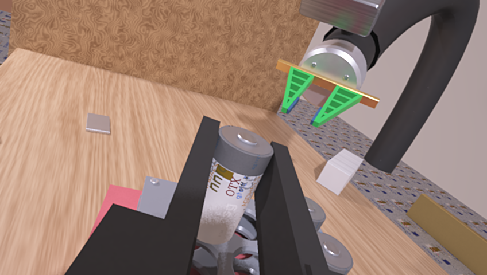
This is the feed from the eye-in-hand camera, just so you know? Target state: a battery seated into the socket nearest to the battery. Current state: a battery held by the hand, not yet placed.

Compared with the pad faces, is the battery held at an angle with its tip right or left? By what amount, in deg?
0°

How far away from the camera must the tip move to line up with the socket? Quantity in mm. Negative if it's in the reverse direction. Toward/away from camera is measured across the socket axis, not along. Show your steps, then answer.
Tip at (208, 224), socket at (194, 259)
Gap along the axis ≈ 15.0 mm
Pushed straight in, it lands at (199, 246)
Its miss has a component of 14.5 px away from the camera
Scale that way ≈ 1.52 px/mm
Offset = 14.5 / 1.52 = 9.5 mm
So: -9.5

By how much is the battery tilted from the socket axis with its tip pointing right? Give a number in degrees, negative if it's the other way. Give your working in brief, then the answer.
Tip at (208, 224)
50 mm back along its center line: (246, 139)
If it were straight, that would be at (246, 139)
The difference has a component of 0.0 px right
At about 2.29 px/mm, that's 0.0 / 2.29 = 0.0 mm
Its upper end leans asin(0.0 / 50) = 0° that way
So: 0
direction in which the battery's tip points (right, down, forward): [-0.37, 0.85, 0.36]
